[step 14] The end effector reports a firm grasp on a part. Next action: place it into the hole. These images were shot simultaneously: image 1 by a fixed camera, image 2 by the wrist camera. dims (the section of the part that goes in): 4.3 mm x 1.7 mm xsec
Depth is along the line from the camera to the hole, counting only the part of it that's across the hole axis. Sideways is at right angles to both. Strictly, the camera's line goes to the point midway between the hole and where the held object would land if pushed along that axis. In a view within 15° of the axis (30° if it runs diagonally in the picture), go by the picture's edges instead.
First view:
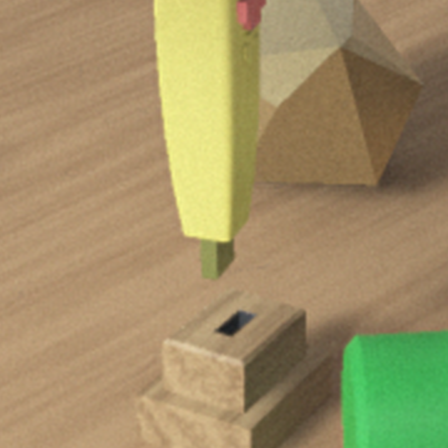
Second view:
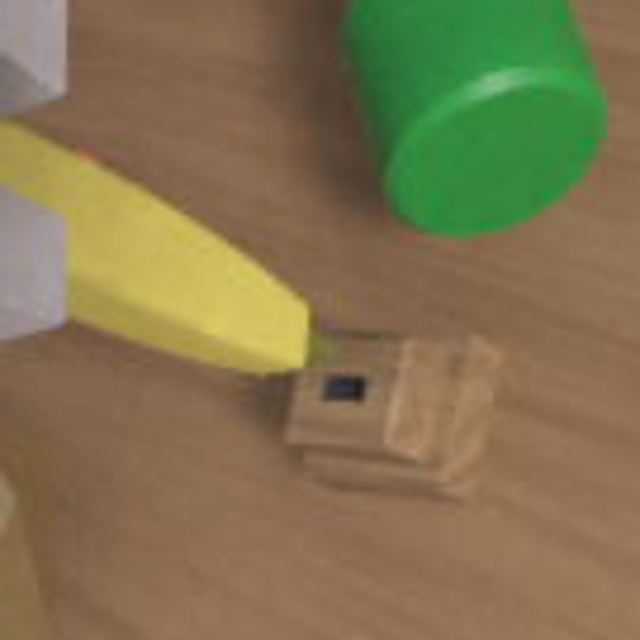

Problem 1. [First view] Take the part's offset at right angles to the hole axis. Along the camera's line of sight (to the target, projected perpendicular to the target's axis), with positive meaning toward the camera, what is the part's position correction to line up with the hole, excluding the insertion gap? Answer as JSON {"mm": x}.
{"mm": -3}
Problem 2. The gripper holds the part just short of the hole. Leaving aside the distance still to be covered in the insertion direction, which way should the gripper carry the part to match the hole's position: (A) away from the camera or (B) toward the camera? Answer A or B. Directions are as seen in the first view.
A
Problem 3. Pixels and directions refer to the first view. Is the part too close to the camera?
Yes.
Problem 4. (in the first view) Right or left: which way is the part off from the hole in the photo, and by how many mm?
Left, 2 mm
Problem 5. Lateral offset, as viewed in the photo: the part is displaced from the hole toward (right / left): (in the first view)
Left
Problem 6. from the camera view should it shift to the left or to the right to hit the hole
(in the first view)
to the right
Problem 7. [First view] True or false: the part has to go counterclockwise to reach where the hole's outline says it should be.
False.
